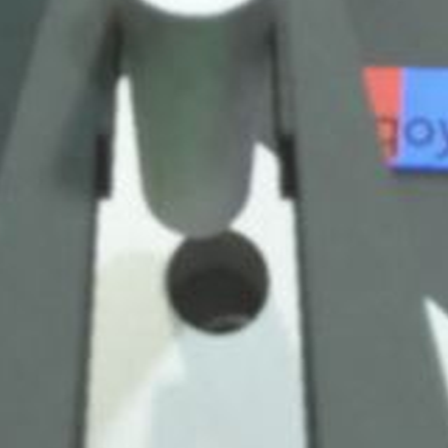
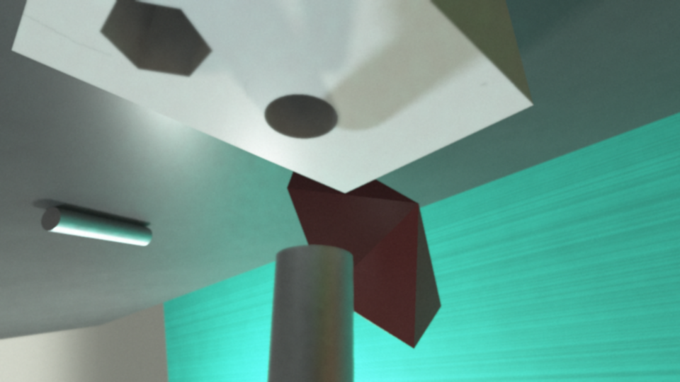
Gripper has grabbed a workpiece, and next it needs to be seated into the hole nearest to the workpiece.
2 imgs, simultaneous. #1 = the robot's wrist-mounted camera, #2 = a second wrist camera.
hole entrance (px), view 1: (217, 280)
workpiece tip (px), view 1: (196, 180)
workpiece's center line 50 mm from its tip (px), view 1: (196, 50)
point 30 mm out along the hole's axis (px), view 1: (220, 230)
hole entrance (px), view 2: (301, 118)
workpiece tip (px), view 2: (314, 257)
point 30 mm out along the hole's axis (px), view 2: (293, 265)
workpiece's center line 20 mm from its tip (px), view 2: (311, 376)
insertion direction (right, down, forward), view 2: [0.00, -0.89, 0.45]
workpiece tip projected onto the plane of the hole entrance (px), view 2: (318, 137)
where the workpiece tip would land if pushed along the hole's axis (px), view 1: (196, 228)
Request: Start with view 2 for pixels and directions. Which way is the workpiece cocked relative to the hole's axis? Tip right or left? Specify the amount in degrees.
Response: 0 deg
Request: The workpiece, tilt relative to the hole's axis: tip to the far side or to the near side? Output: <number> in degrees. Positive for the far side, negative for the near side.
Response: 0
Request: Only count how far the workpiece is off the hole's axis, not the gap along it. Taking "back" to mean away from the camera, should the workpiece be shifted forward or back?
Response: forward
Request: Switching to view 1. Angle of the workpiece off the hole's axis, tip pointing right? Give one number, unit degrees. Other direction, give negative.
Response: 0
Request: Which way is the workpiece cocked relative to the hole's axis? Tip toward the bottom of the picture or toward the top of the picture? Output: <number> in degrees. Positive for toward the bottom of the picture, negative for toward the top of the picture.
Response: 0
